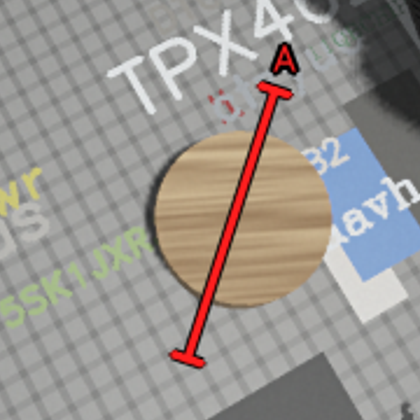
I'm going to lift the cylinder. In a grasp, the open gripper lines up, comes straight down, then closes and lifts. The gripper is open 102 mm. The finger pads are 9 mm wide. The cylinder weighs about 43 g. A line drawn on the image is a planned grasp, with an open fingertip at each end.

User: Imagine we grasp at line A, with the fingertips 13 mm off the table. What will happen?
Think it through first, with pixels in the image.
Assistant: Open fingertips: (187, 358) and (274, 90)
Way in: clear.
The fingers overlap it by 13 mm from their tips.
Width at the pads: 59 mm
Once gripped, the pads press on it head-on.
Weight: about 43 g
Center of mass: (240, 222), 3 mm horizontally from the middle of where it's gripped
The pads can hold that.
Answer: It's held firmly, and lifts cleanly.
